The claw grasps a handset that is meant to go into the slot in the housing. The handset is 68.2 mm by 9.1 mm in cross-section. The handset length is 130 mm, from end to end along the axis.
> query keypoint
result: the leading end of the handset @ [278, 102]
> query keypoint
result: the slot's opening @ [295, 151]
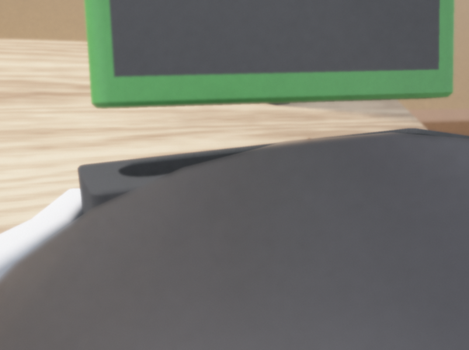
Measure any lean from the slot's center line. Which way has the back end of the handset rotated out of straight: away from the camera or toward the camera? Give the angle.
Away from the camera, 7°

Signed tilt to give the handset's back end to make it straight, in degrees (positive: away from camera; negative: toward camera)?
-7°

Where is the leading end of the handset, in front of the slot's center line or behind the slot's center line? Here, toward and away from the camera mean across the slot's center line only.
in front

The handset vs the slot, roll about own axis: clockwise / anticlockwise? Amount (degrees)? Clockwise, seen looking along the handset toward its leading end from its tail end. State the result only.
15 deg clockwise

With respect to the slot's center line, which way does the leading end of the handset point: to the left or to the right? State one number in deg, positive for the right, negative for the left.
0

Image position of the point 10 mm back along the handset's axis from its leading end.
[277, 48]

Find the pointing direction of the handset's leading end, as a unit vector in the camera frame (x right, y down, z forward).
[0.04, 0.99, 0.11]

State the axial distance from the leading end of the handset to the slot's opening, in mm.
10

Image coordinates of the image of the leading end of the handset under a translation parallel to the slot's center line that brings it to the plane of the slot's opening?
[279, 156]
